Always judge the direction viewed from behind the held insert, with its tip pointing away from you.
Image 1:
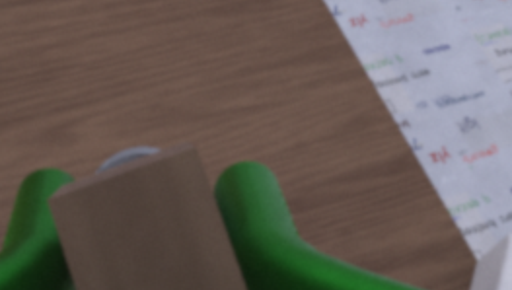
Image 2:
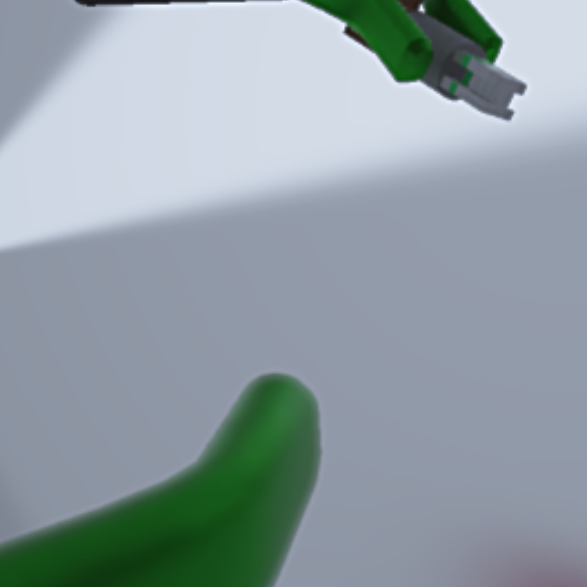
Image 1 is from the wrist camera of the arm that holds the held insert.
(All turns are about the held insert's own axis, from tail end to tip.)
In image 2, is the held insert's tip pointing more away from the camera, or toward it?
toward

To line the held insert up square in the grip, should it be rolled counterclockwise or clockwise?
clockwise

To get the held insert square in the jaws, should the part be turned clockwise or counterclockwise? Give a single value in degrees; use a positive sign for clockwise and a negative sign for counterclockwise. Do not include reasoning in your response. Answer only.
17.4
